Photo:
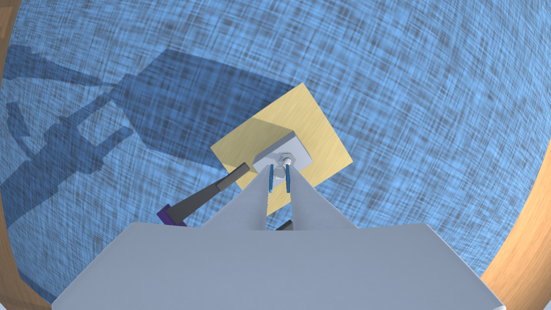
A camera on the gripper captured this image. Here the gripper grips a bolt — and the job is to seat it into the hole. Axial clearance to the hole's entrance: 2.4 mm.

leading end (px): [287, 161]
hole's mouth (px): [287, 161]
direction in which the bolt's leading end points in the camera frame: [0.27, -0.29, 0.92]
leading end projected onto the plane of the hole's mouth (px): [287, 160]

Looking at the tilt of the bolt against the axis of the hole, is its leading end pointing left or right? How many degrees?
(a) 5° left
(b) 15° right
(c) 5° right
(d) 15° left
b

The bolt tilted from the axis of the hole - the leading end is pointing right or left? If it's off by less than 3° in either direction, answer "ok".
right
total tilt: 15°
